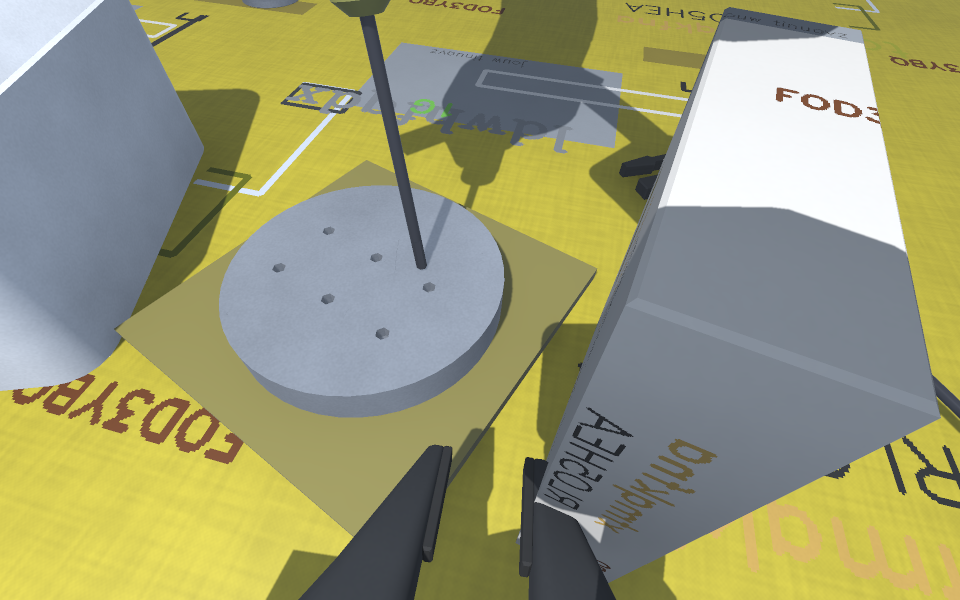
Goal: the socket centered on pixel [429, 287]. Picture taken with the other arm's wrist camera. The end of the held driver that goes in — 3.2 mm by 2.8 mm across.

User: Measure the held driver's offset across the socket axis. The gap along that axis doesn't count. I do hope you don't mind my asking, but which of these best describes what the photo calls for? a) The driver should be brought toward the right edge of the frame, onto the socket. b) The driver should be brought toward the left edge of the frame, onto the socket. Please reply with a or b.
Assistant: a
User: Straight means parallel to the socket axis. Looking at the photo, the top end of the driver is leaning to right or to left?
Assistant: left
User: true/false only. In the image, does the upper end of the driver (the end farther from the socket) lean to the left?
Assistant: true
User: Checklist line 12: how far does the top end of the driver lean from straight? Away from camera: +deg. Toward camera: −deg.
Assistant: 13°
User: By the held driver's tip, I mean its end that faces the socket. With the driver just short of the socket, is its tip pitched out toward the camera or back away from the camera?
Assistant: Out toward the camera
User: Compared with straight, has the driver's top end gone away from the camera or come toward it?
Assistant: Away
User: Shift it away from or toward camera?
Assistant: Toward
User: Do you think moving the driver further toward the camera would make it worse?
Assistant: No
